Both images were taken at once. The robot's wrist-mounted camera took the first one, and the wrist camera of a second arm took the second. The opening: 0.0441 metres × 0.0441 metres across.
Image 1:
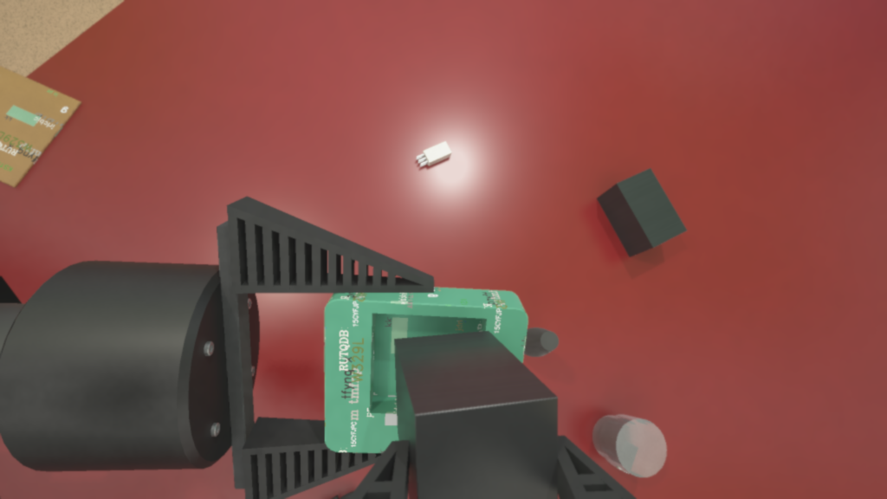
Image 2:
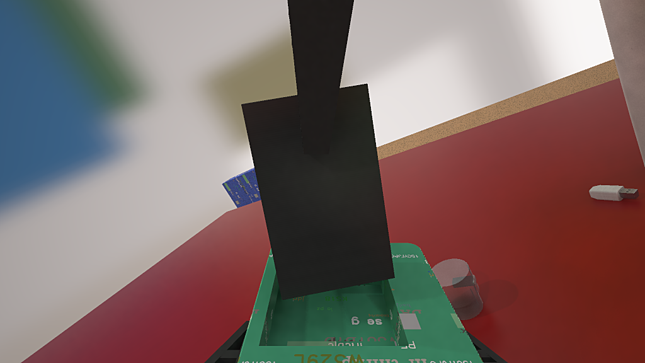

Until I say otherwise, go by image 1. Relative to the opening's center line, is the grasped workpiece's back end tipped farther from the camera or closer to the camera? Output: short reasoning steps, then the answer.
Tip at (443, 380)
50 mm back along its center line: (478, 453)
If it were straight, that would be at (448, 483)
The difference has a component of 25.9 px closer to the camera
At about 3.08 px/mm, that's 25.9 / 3.08 = 8.4 mm
Its back end leans asin(8.4 / 50) = 10° that way, so its tip points farther from the camera
Answer: Closer

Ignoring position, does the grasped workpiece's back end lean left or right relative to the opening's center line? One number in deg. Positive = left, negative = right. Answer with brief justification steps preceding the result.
Tip at (443, 380)
50 mm back along its center line: (478, 453)
If it were straight, that would be at (448, 483)
The difference has a component of 30.9 px right
At about 3.7 px/mm, that's 30.9 / 3.7 = 8.4 mm
Its back end leans asin(8.4 / 50) = 10° that way, so its tip points left
Answer: -10

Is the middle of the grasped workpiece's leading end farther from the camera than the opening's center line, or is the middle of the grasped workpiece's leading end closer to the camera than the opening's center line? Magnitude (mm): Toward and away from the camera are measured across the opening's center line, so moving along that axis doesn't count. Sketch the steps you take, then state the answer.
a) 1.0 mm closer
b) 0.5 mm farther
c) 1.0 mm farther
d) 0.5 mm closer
Image 1: tip at (443, 380), opening at (426, 367)
Image 2: tip at (333, 265), opening at (332, 295)
Let g be the gap along the axis, d the offset away from image 1's camera, and s the offset to the right in image 1
s ≈ 6.5 mm
In image 1 it looks 5.0 mm out along the axis: 0.51 g + 0.86 d - 0.03 s = 5.0
In image 2 it looks 10.7 mm out along the axis: 0.78 g + 0.07 d + 0.62 s = 10.7
Solving: g = 8.5 mm, d = 1.0 mm
Answer: c

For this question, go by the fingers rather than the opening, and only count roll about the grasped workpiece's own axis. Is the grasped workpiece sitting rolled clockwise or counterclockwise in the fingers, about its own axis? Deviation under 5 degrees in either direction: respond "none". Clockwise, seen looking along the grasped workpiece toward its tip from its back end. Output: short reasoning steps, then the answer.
Across its tip, its midline runs from (395, 385) to (489, 375)
Square in the fingers, that would run from (395, 385) to (489, 376)
So it's rolled about 1° counterclockwise
Answer: none

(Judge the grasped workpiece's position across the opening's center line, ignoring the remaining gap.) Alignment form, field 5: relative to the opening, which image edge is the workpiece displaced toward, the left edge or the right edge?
Right edge

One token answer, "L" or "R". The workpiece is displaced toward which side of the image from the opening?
R
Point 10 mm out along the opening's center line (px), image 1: (426, 381)
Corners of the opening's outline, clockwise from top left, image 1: (372, 313), (486, 318), (476, 416), (369, 413)
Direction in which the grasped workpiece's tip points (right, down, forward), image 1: [-0.21, -0.09, 0.97]
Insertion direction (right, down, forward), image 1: [-0.05, -0.27, 0.96]
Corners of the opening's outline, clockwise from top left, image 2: (278, 261), (382, 261), (409, 345), (258, 346)
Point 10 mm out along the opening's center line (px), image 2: (332, 272)
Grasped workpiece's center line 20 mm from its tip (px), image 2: (324, 213)
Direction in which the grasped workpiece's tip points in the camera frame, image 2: [0.16, 0.97, 0.17]
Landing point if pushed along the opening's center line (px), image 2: (333, 284)
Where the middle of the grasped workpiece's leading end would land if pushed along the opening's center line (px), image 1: (443, 368)
